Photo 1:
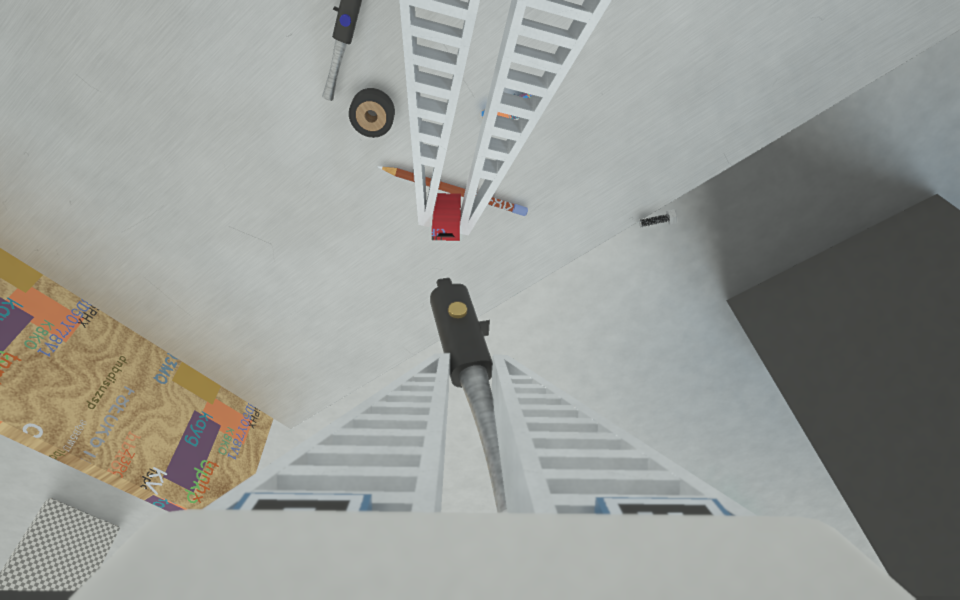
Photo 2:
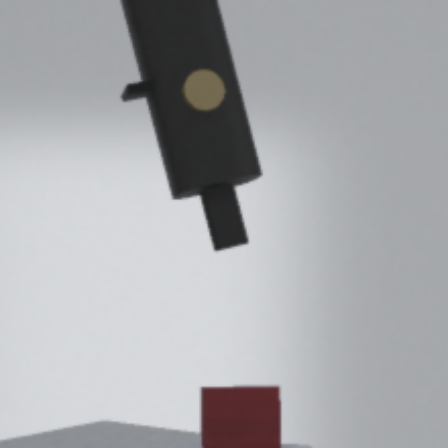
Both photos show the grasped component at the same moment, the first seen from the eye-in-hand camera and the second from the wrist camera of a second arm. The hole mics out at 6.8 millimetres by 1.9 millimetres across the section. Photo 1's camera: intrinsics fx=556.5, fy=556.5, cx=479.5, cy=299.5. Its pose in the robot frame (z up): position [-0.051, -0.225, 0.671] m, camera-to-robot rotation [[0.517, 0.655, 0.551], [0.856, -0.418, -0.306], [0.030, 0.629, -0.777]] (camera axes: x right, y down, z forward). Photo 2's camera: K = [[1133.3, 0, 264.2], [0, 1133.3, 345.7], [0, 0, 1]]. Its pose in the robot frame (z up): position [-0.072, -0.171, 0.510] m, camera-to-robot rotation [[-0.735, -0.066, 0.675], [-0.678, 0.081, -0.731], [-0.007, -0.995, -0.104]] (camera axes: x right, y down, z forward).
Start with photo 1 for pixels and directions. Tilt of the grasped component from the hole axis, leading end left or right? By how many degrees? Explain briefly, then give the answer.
Leading end at x=443, y=279
50 mm back along its center line: x=477, y=388
If it were straight, that would be at x=437, y=392
The difference has a component of 39.5 px right
At about 3.26 px/mm, that's 39.5 / 3.26 = 12.1 mm
Its back end leans asin(12.1 / 50) = 14° that way, so its leading end points left
=> left, 14°
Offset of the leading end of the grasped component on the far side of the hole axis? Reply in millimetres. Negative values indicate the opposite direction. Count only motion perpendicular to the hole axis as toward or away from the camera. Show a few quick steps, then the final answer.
Photo 1: leading end at x=443, y=279, hole at x=445, y=235
Photo 2: leading end at x=232, y=247, hole at x=239, y=386
Let g be the gap along the axis, d the offset away from photo 1's camera, and s the offset to the right in photo 1
s ≈ 0.1 mm
In photo 1 it looks 16.2 mm out along the axis: 0.63 g + 0.77 d = 16.2
In photo 2 it looks 21.4 mm out along the axis: 1.0 g + 0.02 d = 21.4
Solving: g = 21.3 mm, d = 3.6 mm
=> 3.6
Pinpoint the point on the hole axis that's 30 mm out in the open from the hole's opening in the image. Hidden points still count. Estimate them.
x=442, y=289
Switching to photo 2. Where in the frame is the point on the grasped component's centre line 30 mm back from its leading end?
x=183, y=55
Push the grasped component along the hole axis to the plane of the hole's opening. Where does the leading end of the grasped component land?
x=235, y=386
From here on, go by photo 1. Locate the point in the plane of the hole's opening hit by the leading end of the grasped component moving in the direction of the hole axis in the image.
x=445, y=241
